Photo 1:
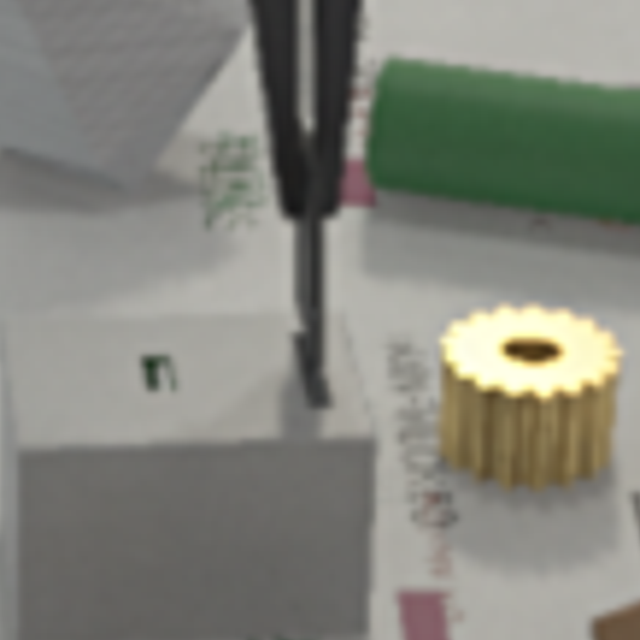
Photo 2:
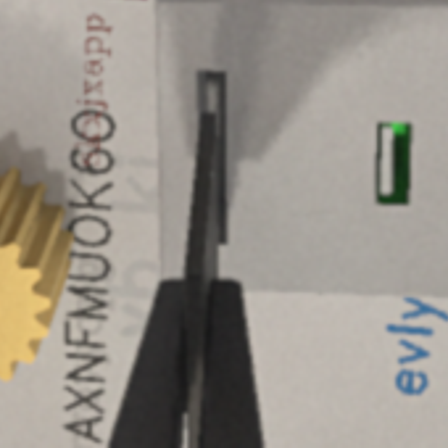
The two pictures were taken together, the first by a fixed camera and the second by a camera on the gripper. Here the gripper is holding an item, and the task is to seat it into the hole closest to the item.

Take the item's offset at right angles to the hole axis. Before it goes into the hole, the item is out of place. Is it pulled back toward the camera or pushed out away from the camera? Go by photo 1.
Pushed out

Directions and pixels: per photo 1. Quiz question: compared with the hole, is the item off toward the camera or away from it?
Away from it

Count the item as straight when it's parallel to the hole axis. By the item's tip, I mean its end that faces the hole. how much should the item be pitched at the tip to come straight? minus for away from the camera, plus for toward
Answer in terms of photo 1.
-4°

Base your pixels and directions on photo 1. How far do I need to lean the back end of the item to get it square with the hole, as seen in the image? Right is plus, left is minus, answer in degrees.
3°
